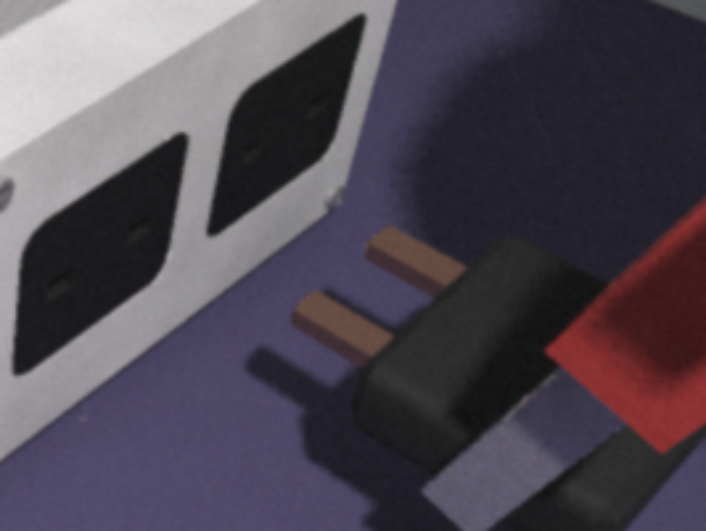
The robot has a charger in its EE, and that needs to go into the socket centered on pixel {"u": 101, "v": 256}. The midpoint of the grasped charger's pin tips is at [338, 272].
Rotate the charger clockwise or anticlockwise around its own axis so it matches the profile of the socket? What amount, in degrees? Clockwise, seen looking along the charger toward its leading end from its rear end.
Clockwise, 6°
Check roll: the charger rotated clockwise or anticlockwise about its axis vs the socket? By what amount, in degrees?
Anticlockwise, 6°
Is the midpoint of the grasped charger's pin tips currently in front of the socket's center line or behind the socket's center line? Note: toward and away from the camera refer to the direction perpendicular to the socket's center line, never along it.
Behind
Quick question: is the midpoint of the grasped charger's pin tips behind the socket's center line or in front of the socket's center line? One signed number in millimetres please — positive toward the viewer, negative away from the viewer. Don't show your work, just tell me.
-18.9
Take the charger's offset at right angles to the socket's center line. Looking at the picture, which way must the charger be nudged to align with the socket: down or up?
Down
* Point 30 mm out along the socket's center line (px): [235, 340]
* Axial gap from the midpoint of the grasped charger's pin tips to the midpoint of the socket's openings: 32.3 mm
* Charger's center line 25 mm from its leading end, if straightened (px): [461, 343]
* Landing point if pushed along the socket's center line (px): [194, 190]
